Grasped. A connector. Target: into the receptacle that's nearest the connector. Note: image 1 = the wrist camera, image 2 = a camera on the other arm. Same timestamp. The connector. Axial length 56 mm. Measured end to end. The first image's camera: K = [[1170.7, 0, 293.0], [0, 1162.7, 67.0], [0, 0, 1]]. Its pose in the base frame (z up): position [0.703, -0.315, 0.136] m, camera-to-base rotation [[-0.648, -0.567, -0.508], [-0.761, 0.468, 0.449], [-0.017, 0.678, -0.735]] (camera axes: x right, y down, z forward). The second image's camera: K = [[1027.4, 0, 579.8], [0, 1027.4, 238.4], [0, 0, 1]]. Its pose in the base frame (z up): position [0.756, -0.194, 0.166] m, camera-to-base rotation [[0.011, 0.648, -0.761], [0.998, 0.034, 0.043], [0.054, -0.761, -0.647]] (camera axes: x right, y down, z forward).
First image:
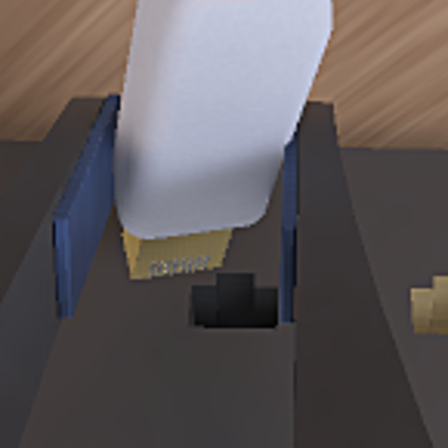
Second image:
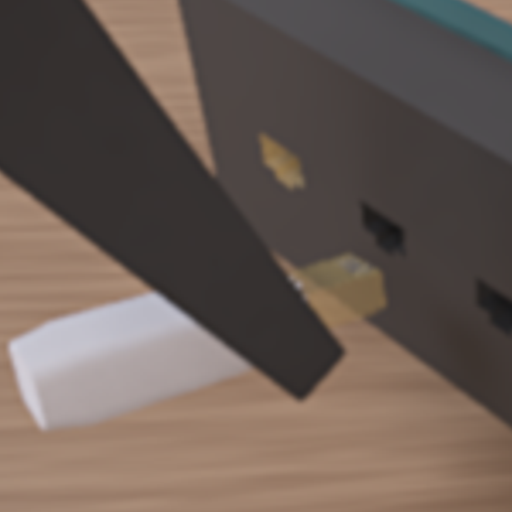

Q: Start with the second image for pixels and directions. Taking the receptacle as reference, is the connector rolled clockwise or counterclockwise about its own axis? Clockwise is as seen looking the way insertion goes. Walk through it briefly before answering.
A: Across its leading end, its midline runs from [365, 256] to [371, 302]
Matched to the receptacle, that would run from [369, 259] to [367, 299]
So it's rolled about 18° counterclockwise
Answer: Counterclockwise
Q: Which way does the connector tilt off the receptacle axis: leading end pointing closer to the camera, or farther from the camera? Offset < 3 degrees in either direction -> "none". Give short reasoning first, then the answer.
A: If it were straight, the connector would be seen about 64° from end-on
It's seen about 66° from end-on
Its rear end leans 66 - 64 = 2° farther from the camera, so its leading end points closer to the camera
Answer: none
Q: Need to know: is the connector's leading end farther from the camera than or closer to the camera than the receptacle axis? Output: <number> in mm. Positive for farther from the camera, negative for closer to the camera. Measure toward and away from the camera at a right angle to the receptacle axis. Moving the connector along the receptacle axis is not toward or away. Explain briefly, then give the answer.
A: The second image: leading end at [368, 279], receptacle at [382, 228]
The first image: leading end at [171, 251], receptacle at [233, 306]
Let g be the gap along the axis, d the offset away from the second image's camera, and s the offset downward in the second image
s ≈ 6.5 mm
In the second image it looks 6.9 mm out along the axis: 0.88 g + 0.47 d - 0.01 s = 6.9
In the first image it looks -7.8 mm across the axis (right is positive): 0.74 d - 0.68 s = -7.8
Solving: g = 10.4 mm, d = -4.6 mm
Answer: -4.6
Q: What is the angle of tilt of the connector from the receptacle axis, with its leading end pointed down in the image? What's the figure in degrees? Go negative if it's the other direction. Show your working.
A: Leading end at [368, 279]
50 mm back along its center line: [67, 373]
If it were straight, that would be at [106, 445]
The difference has a component of 81.7 px up in the image
At about 6.8 px/mm, that's 81.7 / 6.8 = 12.0 mm
Its rear end leans asin(12.0 / 50) = 14° that way, so its leading end points down in the image
Answer: +14
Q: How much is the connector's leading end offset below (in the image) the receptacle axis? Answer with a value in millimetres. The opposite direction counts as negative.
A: +6.5
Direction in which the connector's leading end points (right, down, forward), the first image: [-0.21, 0.62, 0.76]
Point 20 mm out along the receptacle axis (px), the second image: [295, 281]
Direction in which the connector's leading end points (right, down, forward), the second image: [0.77, -0.26, 0.58]
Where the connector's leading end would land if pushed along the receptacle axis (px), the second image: [412, 251]
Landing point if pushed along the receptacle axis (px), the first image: [175, 299]
